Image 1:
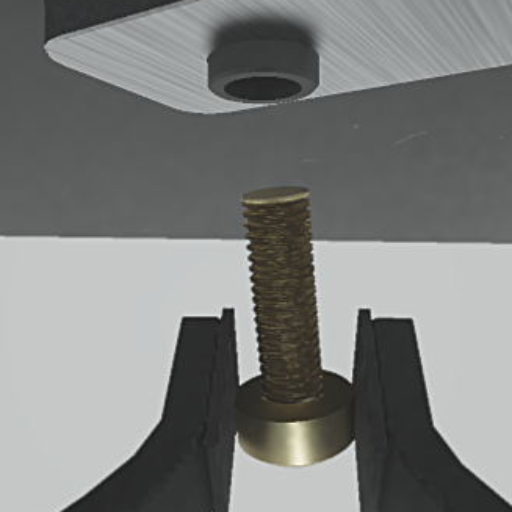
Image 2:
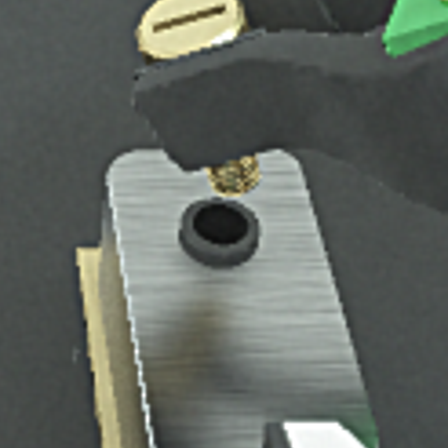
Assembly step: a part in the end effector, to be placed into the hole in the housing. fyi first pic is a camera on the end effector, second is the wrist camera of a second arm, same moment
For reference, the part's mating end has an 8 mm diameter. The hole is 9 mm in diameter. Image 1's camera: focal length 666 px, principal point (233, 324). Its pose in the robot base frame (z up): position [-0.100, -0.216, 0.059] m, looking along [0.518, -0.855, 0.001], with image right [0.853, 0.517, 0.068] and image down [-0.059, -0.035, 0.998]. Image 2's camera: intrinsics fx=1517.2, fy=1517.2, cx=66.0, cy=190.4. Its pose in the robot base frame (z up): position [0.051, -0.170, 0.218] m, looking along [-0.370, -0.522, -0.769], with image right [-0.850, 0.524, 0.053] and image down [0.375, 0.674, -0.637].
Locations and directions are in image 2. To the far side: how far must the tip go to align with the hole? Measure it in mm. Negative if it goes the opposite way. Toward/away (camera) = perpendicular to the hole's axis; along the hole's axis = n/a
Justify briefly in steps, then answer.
Image 2: tip at (235, 179), hole at (220, 224)
Image 1: tip at (274, 192), hole at (262, 89)
Let g be the gap along the axis, d the offset away from image 2's camera, and s the offset to the right in image 2
s ≈ 1.1 mm
In image 2 it looks 7.0 mm out along the axis: 0.7 g + 0.72 d = 7.0
In image 1 it looks 1.4 mm across the axis (right is positive): -0.97 d - 0.23 s = 1.4
Solving: g = 11.8 mm, d = -1.7 mm
Answer: 1.7
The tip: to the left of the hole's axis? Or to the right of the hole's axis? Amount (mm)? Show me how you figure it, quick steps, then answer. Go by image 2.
Tip at (235, 179), hole at (220, 224)
Gap along the axis ≈ 11.8 mm
Pushed straight in, it lands at (226, 233)
Its miss has a component of 6.8 px right
Scale that way ≈ 6.4 px/mm
Offset = 6.8 / 6.4 = 1.1 mm
Answer: right, 1.1 mm
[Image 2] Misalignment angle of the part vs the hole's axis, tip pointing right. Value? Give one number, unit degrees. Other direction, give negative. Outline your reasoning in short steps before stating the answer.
Tip at (235, 179)
30 mm back along its center line: (191, 27)
If it were straight, that would be at (262, 25)
The difference has a component of 70.0 px left
At about 7.29 px/mm, that's 70.0 / 7.29 = 9.6 mm
Its tail end leans asin(9.6 / 30) = 19° that way, so its tip points right
Answer: 19
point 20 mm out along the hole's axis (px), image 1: (261, 265)
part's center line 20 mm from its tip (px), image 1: (289, 355)
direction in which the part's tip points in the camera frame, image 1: [-0.11, -0.93, -0.34]
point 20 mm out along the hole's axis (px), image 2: (236, 131)
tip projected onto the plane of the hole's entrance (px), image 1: (275, 85)
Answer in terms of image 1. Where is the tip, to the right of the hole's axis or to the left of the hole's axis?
right
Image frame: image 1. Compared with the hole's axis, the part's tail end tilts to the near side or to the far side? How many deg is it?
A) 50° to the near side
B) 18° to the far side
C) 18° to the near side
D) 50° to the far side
B
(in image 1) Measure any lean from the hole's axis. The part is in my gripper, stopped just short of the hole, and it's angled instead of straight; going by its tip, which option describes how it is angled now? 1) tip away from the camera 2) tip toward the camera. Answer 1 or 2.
2
